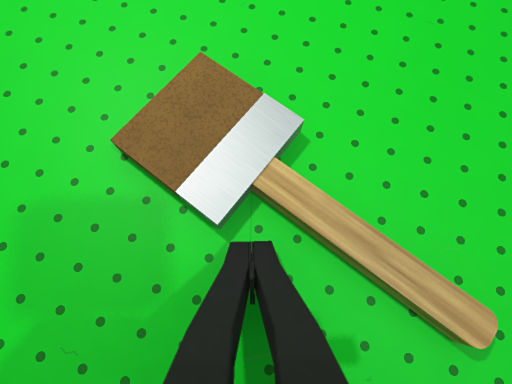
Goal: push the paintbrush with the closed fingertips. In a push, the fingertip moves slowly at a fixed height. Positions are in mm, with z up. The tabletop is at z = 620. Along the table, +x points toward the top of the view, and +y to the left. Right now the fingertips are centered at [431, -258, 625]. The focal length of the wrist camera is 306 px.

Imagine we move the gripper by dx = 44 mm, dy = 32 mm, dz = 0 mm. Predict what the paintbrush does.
It slides, and turns clockwise by about 25° (seen from above).
